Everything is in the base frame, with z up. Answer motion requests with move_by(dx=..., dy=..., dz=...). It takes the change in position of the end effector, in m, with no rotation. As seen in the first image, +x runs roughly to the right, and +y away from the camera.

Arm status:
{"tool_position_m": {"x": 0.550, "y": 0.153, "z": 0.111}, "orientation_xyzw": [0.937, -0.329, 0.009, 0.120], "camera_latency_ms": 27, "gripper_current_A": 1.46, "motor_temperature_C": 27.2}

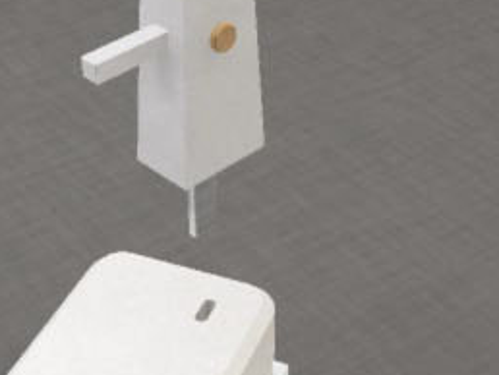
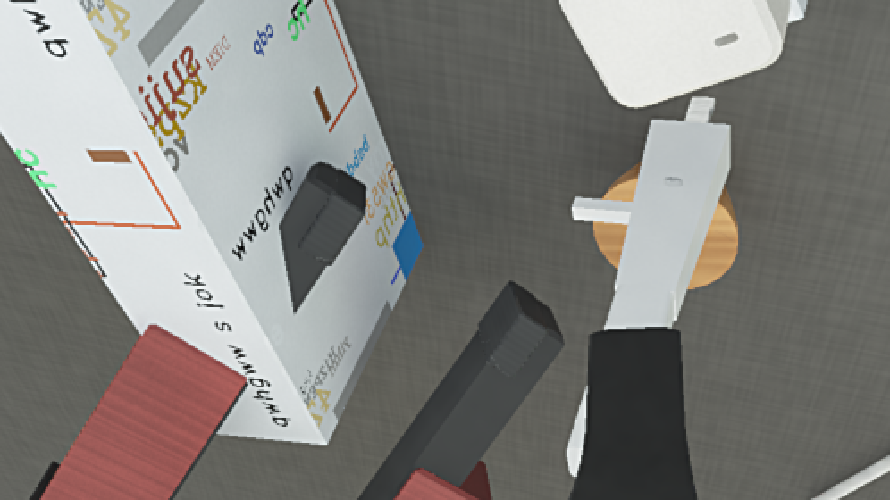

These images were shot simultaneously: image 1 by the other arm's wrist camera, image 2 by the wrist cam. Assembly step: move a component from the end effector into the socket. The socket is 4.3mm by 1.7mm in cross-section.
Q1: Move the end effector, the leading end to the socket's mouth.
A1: move_by(dx=0.000, dy=0.002, dz=-0.015)
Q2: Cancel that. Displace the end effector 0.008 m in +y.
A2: move_by(dx=0.000, dy=0.008, dz=0.000)
